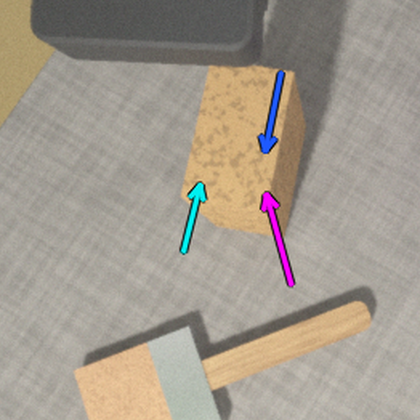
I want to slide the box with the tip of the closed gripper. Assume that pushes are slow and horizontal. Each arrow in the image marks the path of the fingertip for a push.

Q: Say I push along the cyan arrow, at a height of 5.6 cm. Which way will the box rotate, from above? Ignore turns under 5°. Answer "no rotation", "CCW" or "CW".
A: CW
